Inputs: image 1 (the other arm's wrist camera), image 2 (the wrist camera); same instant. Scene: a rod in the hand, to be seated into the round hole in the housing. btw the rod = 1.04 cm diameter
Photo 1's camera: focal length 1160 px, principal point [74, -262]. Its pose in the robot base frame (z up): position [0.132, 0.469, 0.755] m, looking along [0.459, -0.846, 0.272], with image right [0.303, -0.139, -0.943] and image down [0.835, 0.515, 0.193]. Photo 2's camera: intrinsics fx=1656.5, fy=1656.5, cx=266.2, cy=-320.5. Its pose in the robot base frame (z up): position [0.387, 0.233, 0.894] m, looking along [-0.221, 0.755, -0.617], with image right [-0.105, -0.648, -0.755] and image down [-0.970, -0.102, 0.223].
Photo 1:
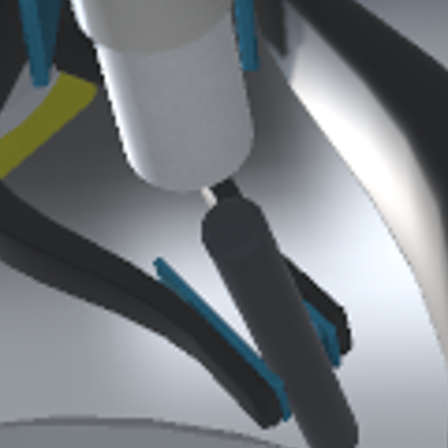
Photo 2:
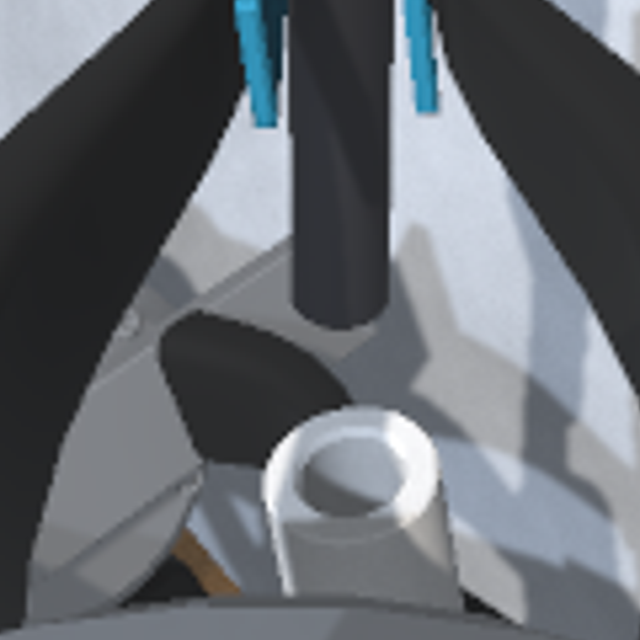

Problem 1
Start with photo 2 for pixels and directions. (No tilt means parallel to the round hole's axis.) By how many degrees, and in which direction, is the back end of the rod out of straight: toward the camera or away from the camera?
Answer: 1.8°, toward the camera
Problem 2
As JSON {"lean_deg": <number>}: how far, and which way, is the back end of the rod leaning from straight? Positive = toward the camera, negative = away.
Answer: {"lean_deg": 1.8}
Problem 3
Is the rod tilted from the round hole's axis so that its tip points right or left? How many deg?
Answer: 8.9° left
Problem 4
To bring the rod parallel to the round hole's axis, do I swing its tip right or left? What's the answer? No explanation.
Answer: right
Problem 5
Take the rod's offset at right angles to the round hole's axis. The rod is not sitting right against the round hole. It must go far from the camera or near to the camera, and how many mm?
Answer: Near to the camera, by 4 mm.
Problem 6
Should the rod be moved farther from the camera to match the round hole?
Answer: No
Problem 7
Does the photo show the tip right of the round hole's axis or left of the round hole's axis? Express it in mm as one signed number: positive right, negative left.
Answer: 2
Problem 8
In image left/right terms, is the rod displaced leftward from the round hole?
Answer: No
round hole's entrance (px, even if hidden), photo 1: [188, 137]
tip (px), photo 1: [231, 224]
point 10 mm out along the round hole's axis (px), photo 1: [199, 181]
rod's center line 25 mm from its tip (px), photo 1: [268, 301]
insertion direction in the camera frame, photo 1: [-0.21, -0.84, -0.50]
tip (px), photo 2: [339, 304]
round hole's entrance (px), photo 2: [350, 470]
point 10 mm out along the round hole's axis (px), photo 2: [336, 394]
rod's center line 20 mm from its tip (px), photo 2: [340, 142]
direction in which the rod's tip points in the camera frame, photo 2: [0.01, 0.95, 0.32]
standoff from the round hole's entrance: 18 mm
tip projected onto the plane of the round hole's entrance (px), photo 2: [364, 441]
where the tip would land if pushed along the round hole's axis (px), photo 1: [214, 146]
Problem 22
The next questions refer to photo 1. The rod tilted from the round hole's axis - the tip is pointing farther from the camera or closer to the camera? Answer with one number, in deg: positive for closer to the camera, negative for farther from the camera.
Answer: 5.2
